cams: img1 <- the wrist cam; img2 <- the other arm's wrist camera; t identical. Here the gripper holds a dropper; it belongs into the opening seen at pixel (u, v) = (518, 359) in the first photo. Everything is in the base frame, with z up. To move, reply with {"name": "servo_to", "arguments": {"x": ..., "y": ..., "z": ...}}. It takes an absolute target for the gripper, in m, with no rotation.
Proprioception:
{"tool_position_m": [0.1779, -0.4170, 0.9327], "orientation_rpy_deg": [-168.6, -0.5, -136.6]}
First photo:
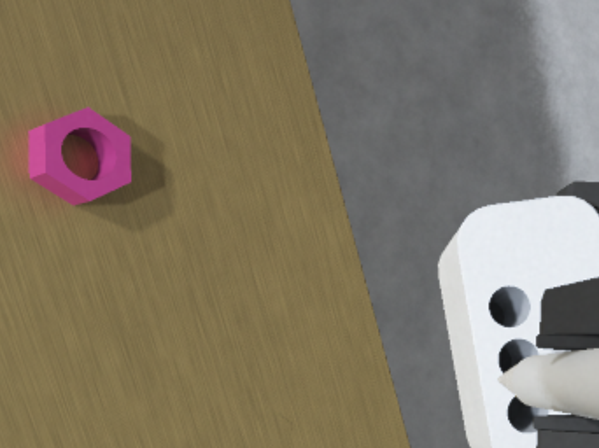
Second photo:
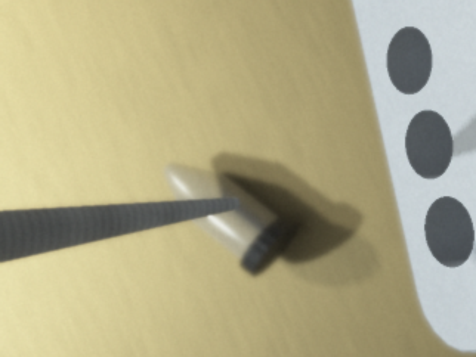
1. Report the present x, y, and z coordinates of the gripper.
[0.1779, -0.4170, 0.9327]
